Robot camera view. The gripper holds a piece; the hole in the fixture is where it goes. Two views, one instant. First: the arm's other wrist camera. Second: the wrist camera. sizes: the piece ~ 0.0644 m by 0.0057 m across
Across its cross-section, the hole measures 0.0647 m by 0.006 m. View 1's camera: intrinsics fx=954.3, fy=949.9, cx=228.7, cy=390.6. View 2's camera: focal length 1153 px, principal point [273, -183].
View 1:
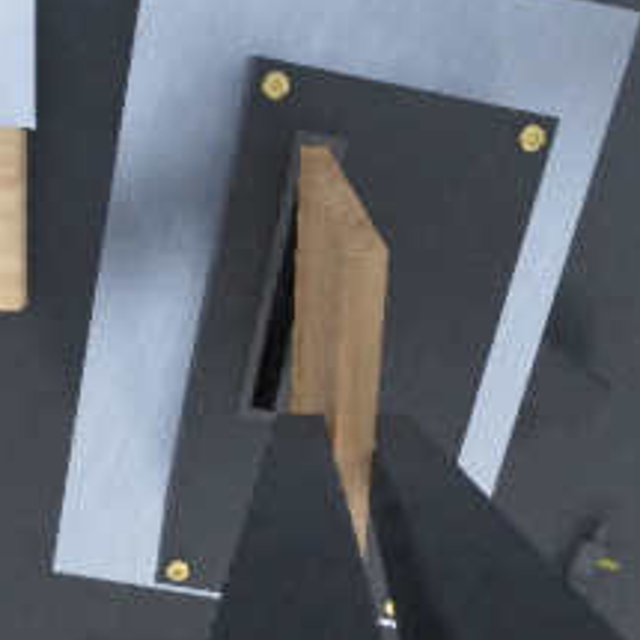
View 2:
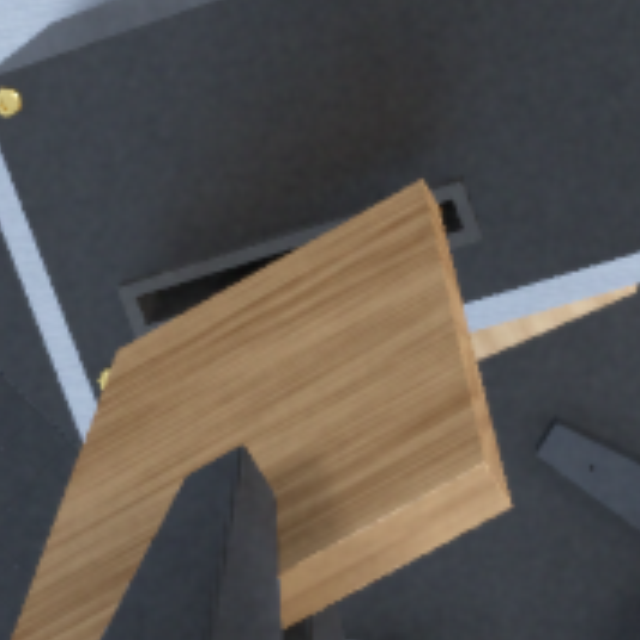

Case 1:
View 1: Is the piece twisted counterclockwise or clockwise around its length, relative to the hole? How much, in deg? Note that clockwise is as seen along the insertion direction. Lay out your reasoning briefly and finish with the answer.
Across its leading end, its midline runs from [295, 291] to [320, 291]
Matched to the hole, that would run from [295, 289] to [320, 293]
So it's rolled about 10° counterclockwise
So: counterclockwise, 10 degrees
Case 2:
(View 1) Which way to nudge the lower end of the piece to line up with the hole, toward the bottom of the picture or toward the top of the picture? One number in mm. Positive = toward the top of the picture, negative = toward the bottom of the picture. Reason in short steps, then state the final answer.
Leading end at [307, 291], hole at [289, 284]
Gap along the axis ≈ 10.9 mm
Pushed straight in, it lands at [303, 280]
Its miss has a component of 3.4 px toward the top of the picture
Scale that way ≈ 4.13 px/mm
Offset = 3.4 / 4.13 = 0.8 mm
So: -0.8
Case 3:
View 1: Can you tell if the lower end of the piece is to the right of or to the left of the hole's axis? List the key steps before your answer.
Leading end at [307, 291], hole at [289, 284]
Gap along the axis ≈ 10.9 mm
Pushed straight in, it lands at [303, 280]
Its miss has a component of 14.0 px right
Scale that way ≈ 4.22 px/mm
Offset = 14.0 / 4.22 = 3.3 mm
So: right
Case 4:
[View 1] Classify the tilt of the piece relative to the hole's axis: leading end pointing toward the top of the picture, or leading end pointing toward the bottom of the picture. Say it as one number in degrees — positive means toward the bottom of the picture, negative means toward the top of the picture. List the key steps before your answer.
Leading end at [307, 291]
50 mm back along its center line: [329, 376]
If it were straight, that would be at [333, 355]
The difference has a component of 20.6 px toward the bottom of the picture
At about 5.36 px/mm, that's 20.6 / 5.36 = 3.8 mm
Its tail end leans asin(3.8 / 50) = 4° that way, so its leading end points toward the top of the picture
So: -4
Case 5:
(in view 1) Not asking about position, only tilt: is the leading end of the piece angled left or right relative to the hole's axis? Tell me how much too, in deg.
right, 1 degree
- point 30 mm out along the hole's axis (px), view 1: [300, 316]
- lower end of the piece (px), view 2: [276, 278]
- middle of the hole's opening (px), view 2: [296, 264]
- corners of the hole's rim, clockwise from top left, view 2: [135, 297], [452, 200], [463, 230], [146, 326]
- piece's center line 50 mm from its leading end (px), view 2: [259, 438]
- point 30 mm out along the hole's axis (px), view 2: [277, 347]
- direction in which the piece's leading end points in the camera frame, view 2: [0.05, -0.04, 1.00]
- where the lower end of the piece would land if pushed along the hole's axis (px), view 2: [283, 251]
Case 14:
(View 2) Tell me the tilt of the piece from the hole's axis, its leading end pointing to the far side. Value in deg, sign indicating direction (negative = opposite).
3
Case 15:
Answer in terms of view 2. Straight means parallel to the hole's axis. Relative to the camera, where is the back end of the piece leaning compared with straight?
Toward the camera
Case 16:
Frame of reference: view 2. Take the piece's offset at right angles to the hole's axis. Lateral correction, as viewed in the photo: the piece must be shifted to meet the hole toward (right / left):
Right
